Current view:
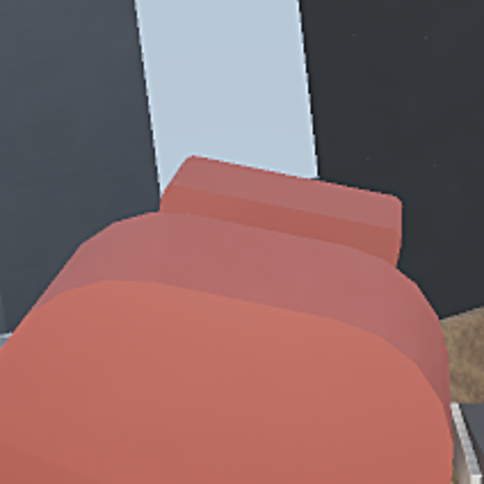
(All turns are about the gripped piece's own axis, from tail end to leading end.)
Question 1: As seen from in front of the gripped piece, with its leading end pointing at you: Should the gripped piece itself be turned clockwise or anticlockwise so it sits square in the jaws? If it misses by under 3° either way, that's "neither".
Clockwise
